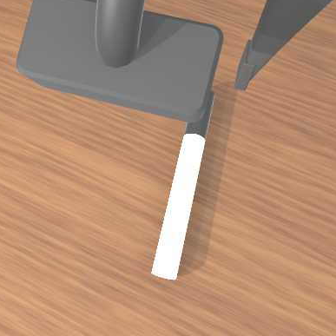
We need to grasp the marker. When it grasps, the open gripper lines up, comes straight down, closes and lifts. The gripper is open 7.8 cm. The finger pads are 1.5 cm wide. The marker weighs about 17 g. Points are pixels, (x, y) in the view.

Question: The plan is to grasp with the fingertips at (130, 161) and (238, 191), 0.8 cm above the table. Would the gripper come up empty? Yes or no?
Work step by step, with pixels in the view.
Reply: Way in: clear.
The fingers overlap it by 0.8 cm from their tips.
Width at the pads: 1.6 cm
Once gripped, the pads press on it about 5° from head-on.
Weight: about 17 g
Center of mass: (186, 175), 0.1 cm horizontally from the middle of where it's gripped
The pads can hold that.
Answer: No
